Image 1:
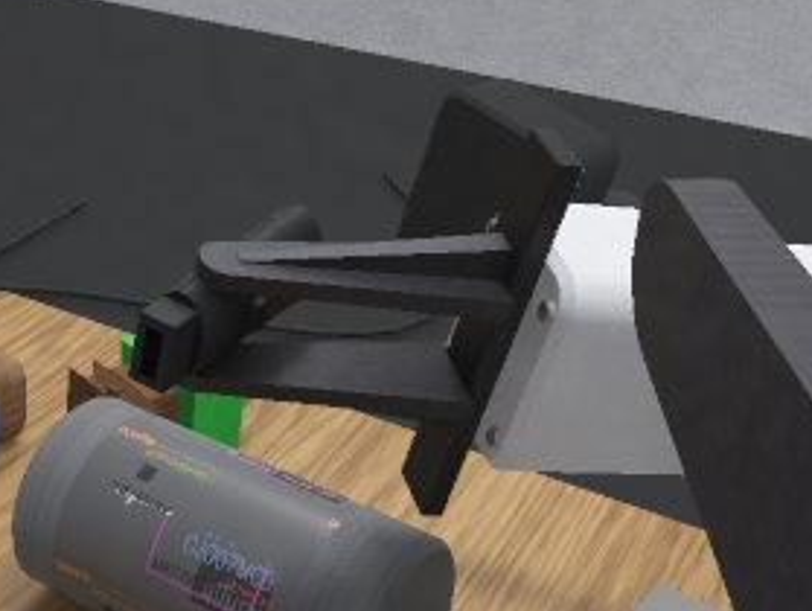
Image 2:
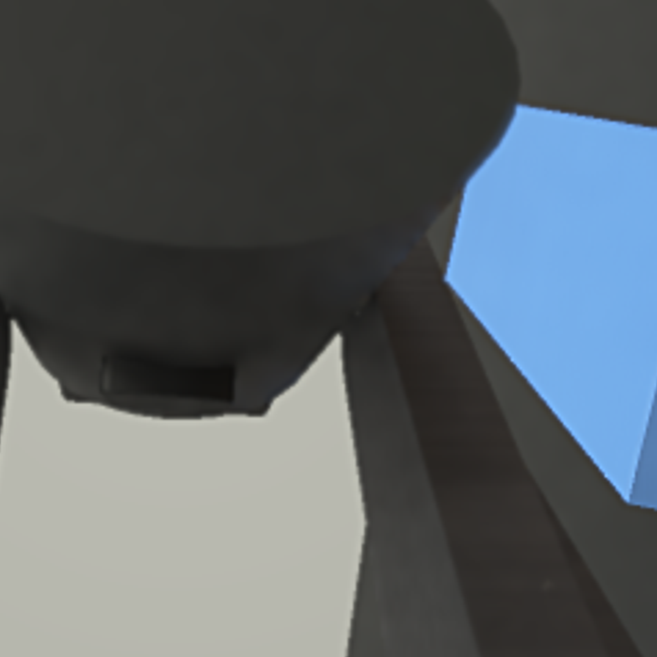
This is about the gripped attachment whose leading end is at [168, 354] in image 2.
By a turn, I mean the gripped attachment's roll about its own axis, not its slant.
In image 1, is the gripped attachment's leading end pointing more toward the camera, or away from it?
Toward

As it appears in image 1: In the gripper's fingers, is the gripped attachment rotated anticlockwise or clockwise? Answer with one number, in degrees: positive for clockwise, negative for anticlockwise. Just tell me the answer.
-4

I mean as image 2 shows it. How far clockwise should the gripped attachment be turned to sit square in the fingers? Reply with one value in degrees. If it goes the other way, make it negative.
-4

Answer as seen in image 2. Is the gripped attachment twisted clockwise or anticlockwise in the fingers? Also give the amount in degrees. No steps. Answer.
Clockwise, 4°

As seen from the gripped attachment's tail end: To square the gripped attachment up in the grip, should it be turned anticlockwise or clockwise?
Anticlockwise

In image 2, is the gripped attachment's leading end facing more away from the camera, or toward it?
Away
